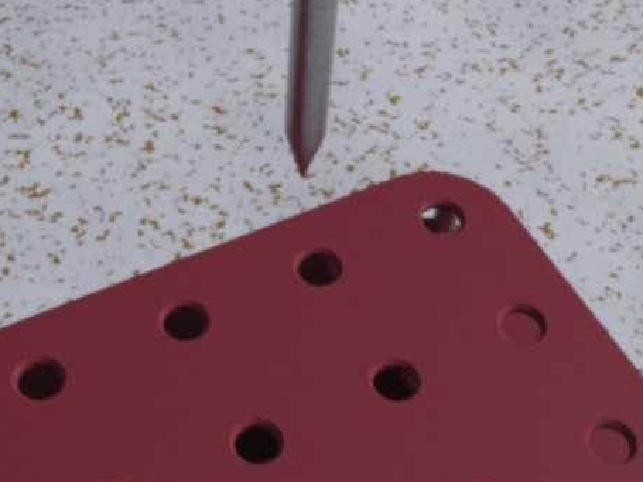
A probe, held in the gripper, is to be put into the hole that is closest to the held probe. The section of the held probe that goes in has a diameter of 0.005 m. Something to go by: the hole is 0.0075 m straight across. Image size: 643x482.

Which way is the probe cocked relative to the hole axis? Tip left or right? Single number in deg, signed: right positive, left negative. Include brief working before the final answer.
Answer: Tip at (302, 174)
20 mm back along its center line: (311, 47)
If it were straight, that would be at (317, 51)
The difference has a component of 6.0 px left
At about 9.24 px/mm, that's 6.0 / 9.24 = 0.6 mm
Its rear end leans asin(0.6 / 20) = 2° that way, so its tip points right
Answer: 2
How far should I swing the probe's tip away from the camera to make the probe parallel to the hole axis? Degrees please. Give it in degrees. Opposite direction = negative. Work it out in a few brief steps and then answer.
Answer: Tip at (302, 174)
20 mm back along its center line: (311, 47)
If it were straight, that would be at (317, 51)
The difference has a component of 3.4 px away from the camera
At about 6.52 px/mm, that's 3.4 / 6.52 = 0.5 mm
Its rear end leans asin(0.5 / 20) = 1° that way, so its tip points towards the camera
Answer: 1
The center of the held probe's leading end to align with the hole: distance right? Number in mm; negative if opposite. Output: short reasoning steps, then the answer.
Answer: Tip at (302, 174), hole at (256, 441)
Gap along the axis ≈ 65.6 mm
Pushed straight in, it lands at (269, 438)
Its miss has a component of 12.4 px right
Scale that way ≈ 6.09 px/mm
Offset = 12.4 / 6.09 = 2.0 mm
Answer: -2.0
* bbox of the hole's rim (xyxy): [234, 422, 279, 461]
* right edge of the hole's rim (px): (279, 444)
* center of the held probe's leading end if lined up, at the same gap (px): (284, 177)
